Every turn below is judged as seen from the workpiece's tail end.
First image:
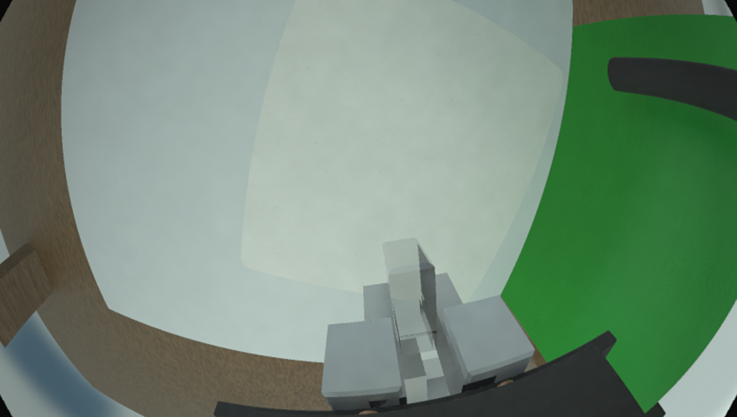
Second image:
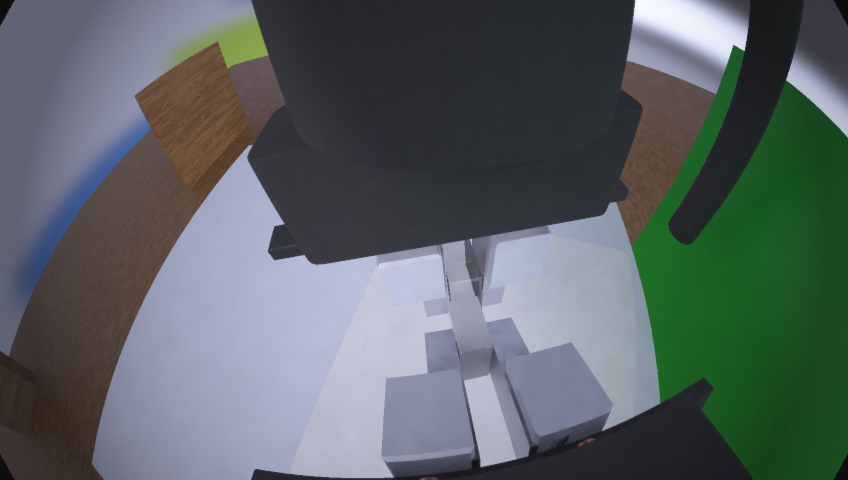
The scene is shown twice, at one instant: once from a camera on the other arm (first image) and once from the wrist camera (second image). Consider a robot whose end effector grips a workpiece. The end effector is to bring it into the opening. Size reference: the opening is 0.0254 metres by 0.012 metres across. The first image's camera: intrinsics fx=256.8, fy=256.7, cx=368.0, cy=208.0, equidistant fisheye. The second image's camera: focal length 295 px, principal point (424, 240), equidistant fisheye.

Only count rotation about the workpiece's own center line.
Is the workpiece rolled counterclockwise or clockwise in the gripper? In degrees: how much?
0°
